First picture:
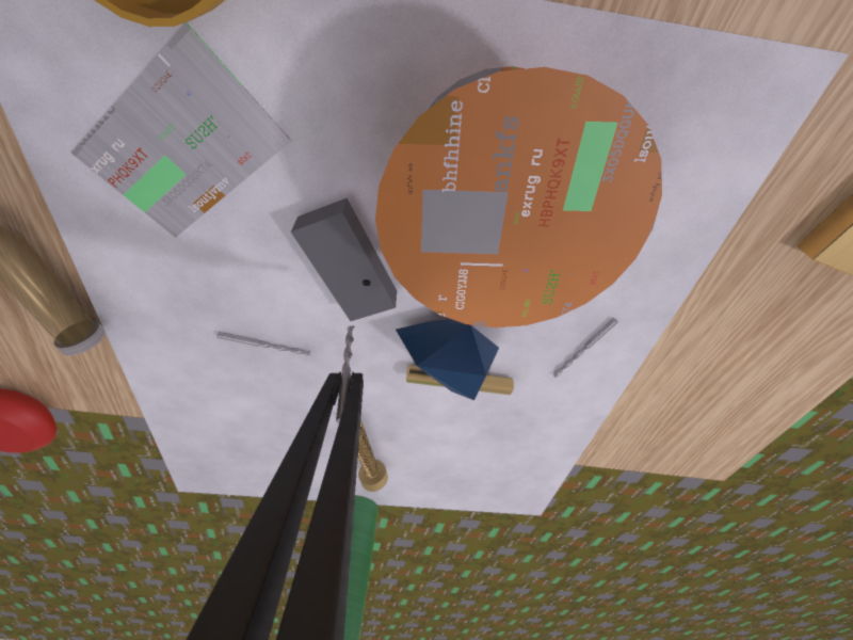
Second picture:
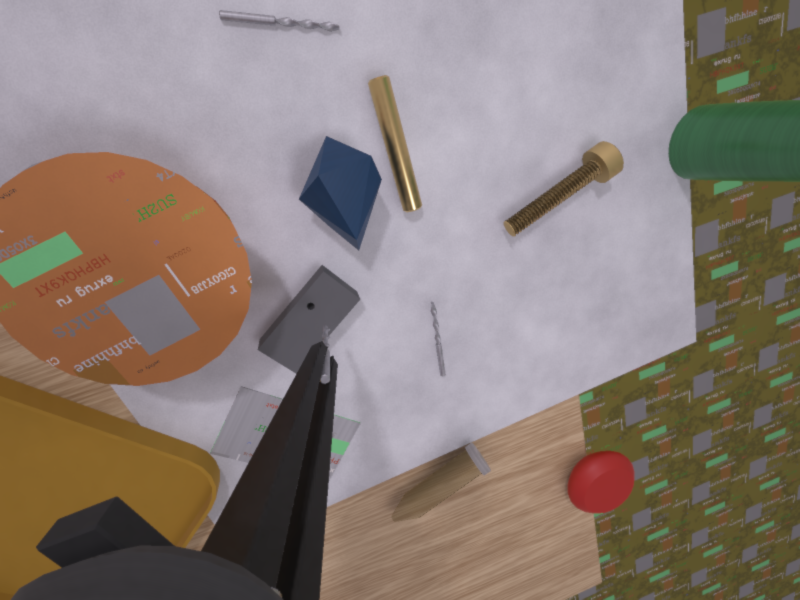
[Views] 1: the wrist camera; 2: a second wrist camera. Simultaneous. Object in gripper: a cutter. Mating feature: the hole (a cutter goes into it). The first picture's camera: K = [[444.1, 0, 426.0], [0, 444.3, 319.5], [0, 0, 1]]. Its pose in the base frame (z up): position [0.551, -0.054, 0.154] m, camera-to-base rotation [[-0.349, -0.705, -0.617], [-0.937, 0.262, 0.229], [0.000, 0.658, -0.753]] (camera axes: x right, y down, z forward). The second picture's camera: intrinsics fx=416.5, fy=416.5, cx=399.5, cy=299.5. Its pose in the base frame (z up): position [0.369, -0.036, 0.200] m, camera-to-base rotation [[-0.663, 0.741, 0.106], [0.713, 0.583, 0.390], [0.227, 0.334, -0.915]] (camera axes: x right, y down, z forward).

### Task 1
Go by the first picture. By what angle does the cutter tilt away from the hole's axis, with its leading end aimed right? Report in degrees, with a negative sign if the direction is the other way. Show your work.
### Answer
Leading end at [350, 327]
50 mm back along its center line: [342, 407]
If it were straight, that would be at [334, 411]
The difference has a component of 6.9 px right
At about 2.56 px/mm, that's 6.9 / 2.56 = 2.7 mm
Its tail end leans asin(2.7 / 50) = 3° that way, so its leading end points left
Final answer: -3
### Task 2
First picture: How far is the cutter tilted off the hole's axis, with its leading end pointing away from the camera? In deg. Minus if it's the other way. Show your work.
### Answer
Leading end at [350, 327]
50 mm back along its center line: [342, 407]
If it were straight, that would be at [334, 411]
The difference has a component of 4.8 px toward the camera
At about 1.55 px/mm, that's 4.8 / 1.55 = 3.1 mm
Its tail end leans asin(3.1 / 50) = 4° that way, so its leading end points away from the camera
Final answer: 4
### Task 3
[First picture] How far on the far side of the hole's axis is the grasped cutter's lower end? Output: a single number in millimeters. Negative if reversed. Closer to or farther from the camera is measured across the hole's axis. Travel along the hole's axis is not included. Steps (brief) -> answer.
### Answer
The first picture: leading end at [350, 327], hole at [366, 282]
The second picture: leading end at [326, 327], hole at [310, 306]
Let g be the gap along the axis, d the offset away from the first picture's camera, and s the offset to the right in the first picture
s ≈ -3.6 mm
In the first picture it looks 22.3 mm out along the axis: 0.6 g + 0.8 d + 0.01 s = 22.3
In the second picture it looks 7.0 mm across the axis (right is positive): 0.98 d - 0.22 s = 7.0
Solving: g = 28.8 mm, d = 6.3 mm
Final answer: 6.3
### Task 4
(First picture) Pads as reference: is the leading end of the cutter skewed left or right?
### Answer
left
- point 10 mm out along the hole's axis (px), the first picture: [364, 294]
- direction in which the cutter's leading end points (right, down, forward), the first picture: [-0.07, -0.62, 0.78]
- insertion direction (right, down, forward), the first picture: [0.00, -0.66, 0.75]
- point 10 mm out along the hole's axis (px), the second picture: [311, 312]
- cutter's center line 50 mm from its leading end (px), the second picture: [325, 371]
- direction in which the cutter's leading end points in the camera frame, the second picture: [-0.16, -0.30, 0.94]
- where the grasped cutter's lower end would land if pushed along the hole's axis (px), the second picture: [323, 308]
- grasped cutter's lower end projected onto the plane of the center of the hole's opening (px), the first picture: [357, 291]
